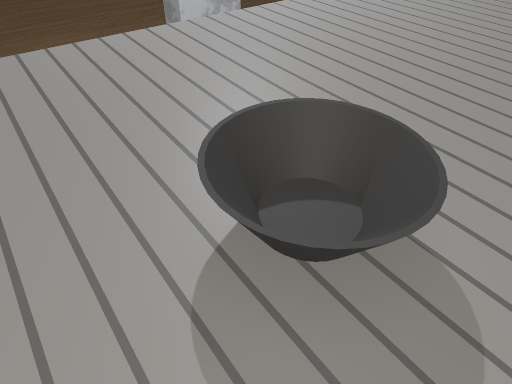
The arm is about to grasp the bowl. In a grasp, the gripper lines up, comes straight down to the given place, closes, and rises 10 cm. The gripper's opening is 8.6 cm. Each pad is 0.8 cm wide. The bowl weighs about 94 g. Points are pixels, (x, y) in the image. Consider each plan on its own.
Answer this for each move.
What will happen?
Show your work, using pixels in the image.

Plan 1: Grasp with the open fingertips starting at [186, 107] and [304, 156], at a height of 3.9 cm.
Way in: clear.
The fingers overlap it by 0.5 cm from their tips.
Width at the pads: 0.6 cm
Once gripped, the pads press on it about 15° from head-on.
Weight: about 94 g
Center of mass: [313, 191], 5.8 cm horizontally from the middle of where it's gripped
That's more twist than the pads can resist.
Answer: It swings in the fingers, since they grip too far from its center of mass.

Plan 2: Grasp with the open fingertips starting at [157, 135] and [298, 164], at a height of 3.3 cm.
Way in: clear.
The fingers overlap it by 1.1 cm from their tips.
Width at the pads: 1.1 cm
Once gripped, the pads press on it about 20° from head-on.
Weight: about 94 g
Center of mass: [313, 191], 5.5 cm horizontally from the middle of where it's gripped
That's more twist than the pads can resist.
Answer: It swings in the fingers, since they grip too far from its center of mass.
